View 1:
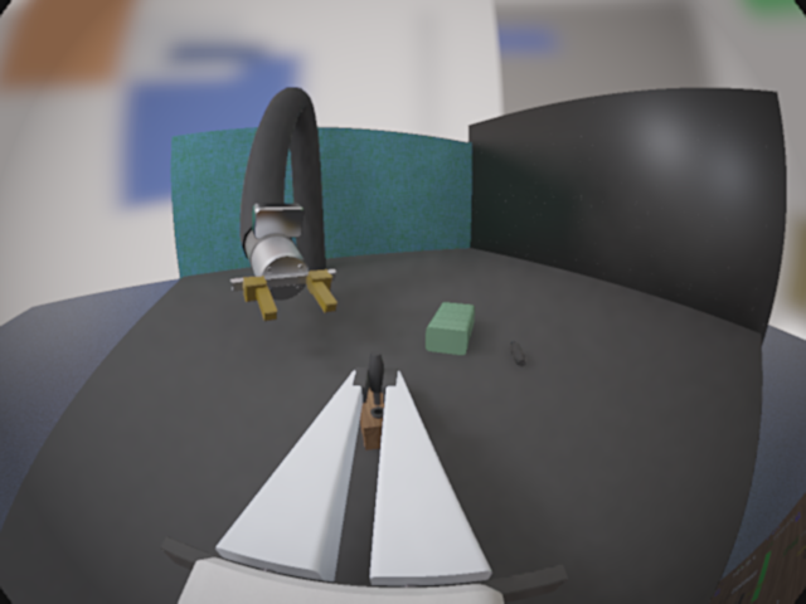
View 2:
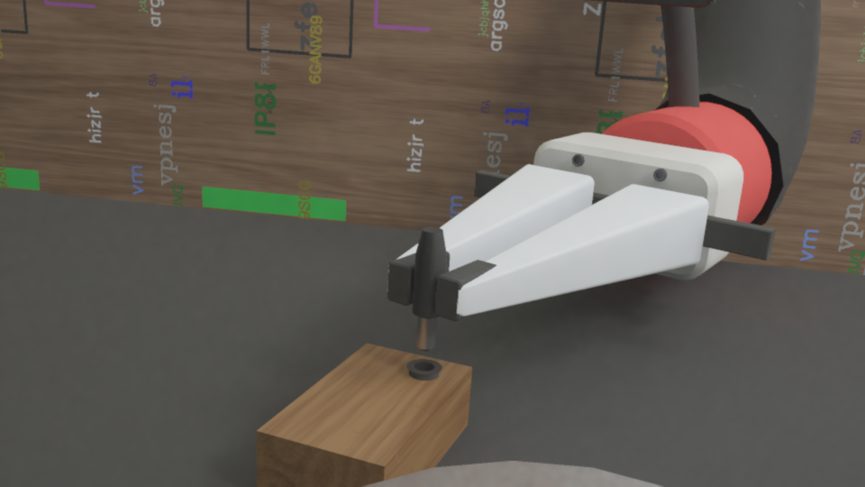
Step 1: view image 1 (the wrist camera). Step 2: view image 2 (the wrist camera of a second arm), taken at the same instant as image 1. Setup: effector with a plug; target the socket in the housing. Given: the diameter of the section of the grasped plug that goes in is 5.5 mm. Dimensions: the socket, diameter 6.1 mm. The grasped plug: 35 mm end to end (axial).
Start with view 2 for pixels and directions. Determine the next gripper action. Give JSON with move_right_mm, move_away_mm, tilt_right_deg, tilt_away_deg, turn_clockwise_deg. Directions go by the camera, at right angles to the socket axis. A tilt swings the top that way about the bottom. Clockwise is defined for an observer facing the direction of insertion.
{"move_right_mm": 0.0, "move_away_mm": 0.1, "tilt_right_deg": 0, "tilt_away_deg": 0, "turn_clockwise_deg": 0}
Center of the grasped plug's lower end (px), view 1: (377, 404)
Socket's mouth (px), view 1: (378, 411)
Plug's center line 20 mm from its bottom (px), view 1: (376, 376)
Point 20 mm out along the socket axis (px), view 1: (377, 384)
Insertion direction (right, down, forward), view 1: [0.00, 0.95, 0.30]
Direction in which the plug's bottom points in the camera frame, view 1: [0.00, 0.95, 0.30]
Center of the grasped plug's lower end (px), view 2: (425, 348)
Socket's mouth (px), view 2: (424, 366)
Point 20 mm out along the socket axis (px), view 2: (428, 301)
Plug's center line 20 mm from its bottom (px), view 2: (429, 282)
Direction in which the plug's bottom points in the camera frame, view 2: [-0.06, 0.95, 0.30]
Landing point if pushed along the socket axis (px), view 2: (424, 366)
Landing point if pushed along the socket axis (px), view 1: (378, 411)
